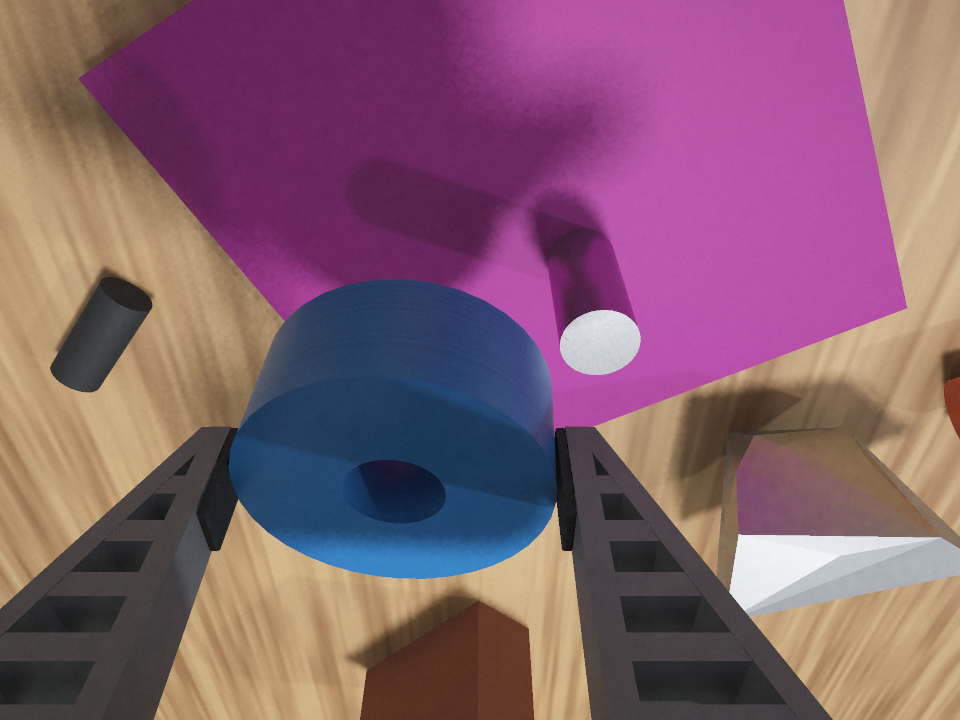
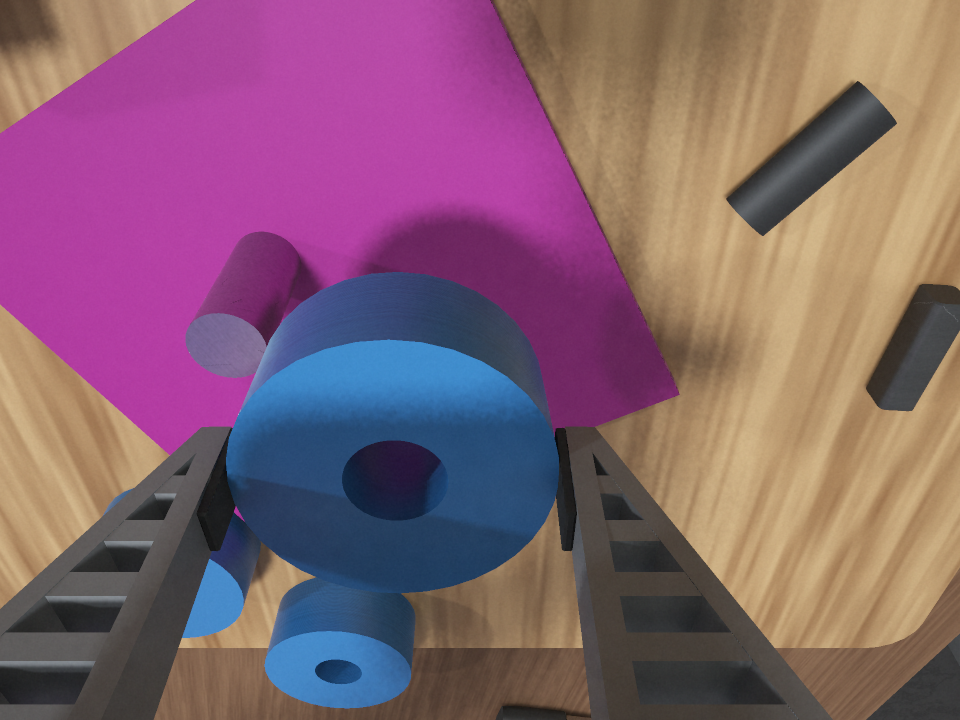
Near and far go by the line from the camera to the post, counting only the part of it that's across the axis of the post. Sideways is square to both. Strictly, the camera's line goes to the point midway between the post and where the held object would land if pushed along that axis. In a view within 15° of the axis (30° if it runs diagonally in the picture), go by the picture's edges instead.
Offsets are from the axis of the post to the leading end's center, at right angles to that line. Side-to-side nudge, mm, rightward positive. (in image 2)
-31 mm
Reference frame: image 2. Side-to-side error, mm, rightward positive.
31 mm
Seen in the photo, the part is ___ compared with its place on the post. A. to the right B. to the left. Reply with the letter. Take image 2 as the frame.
A
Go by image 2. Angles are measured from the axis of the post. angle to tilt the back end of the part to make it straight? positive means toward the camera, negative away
-6°
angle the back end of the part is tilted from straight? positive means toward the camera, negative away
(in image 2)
+6°
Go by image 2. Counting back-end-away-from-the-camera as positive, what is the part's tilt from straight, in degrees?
-6 degrees
